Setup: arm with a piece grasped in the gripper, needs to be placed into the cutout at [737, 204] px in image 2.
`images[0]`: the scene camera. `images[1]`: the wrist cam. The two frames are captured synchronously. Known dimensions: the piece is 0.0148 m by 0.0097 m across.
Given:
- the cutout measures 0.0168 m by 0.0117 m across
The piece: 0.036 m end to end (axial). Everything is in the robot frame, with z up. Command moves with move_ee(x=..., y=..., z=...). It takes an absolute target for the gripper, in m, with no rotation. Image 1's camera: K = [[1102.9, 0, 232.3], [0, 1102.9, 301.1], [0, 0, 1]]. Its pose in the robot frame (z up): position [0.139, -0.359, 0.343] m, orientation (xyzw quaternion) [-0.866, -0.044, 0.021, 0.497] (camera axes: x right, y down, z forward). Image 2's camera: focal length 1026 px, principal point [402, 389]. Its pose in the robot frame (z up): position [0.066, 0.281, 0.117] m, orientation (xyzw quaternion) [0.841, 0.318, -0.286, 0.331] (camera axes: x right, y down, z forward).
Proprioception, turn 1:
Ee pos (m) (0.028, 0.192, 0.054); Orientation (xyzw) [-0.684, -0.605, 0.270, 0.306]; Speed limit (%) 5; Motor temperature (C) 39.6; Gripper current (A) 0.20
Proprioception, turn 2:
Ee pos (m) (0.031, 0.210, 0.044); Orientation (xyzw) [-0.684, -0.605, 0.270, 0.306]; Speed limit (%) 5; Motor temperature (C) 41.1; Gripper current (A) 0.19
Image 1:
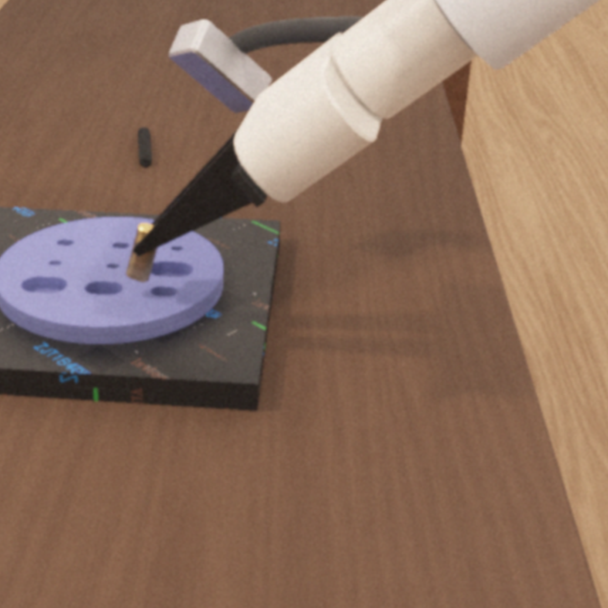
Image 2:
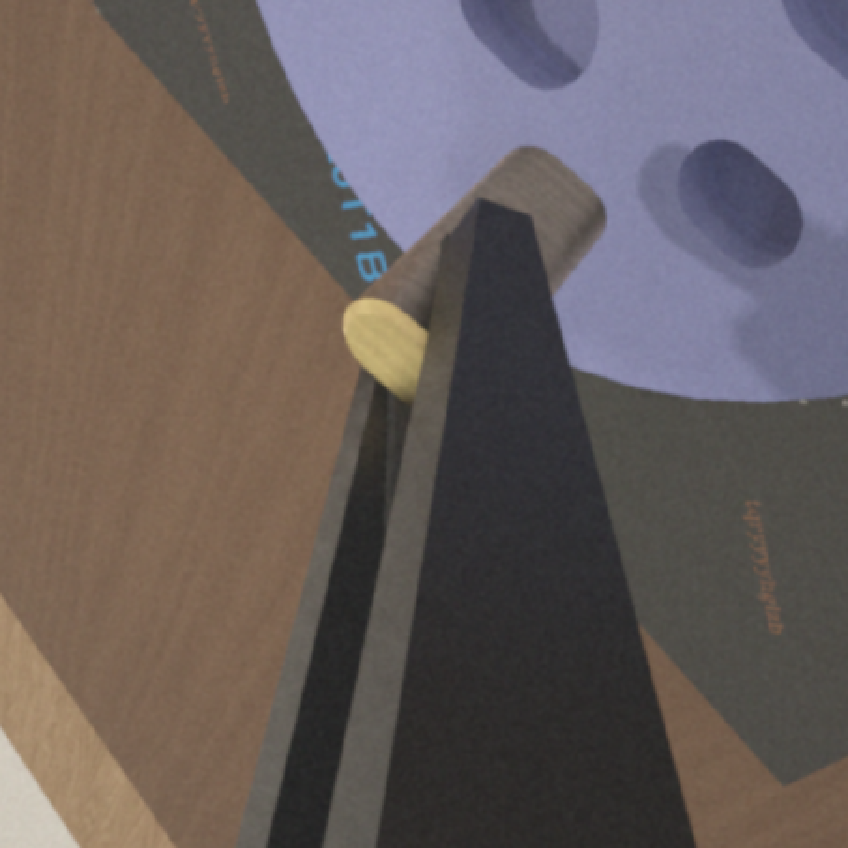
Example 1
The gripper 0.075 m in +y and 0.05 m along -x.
move_ee(x=-0.019, y=0.285, z=0.044)

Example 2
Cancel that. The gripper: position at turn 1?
(0.028, 0.192, 0.054)

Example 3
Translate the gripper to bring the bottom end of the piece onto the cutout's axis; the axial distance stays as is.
move_ee(x=0.046, y=0.218, z=0.044)
